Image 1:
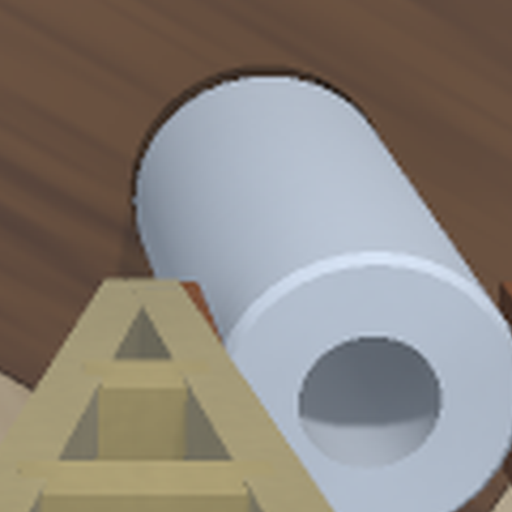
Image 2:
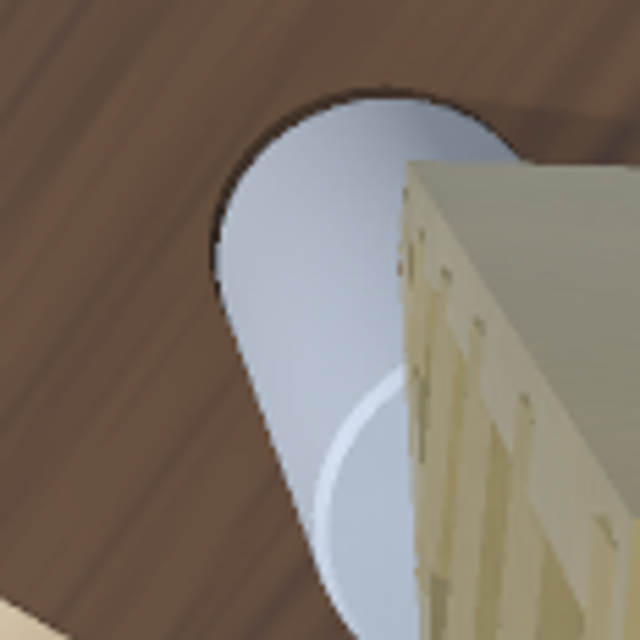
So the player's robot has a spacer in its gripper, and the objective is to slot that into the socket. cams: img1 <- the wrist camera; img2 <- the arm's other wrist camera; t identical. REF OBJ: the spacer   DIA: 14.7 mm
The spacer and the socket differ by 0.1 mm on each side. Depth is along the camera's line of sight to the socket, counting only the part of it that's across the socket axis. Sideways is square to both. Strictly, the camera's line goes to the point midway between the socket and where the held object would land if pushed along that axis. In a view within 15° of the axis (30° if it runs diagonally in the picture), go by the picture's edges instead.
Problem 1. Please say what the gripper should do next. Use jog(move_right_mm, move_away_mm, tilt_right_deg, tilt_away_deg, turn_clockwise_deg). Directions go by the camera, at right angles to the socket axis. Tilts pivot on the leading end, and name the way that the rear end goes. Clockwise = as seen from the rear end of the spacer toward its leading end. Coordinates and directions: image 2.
jog(-0.1, 0.0, 0, 0, 0)
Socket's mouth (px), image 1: (259,188)
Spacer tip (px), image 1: (263,198)
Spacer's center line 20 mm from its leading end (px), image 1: (347,359)
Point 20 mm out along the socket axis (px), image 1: (337,345)
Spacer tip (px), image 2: (383,256)
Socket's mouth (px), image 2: (375,244)
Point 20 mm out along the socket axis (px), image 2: (478,454)
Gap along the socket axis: 1.3 mm
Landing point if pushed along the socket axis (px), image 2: (377,244)
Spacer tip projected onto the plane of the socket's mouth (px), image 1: (259,189)
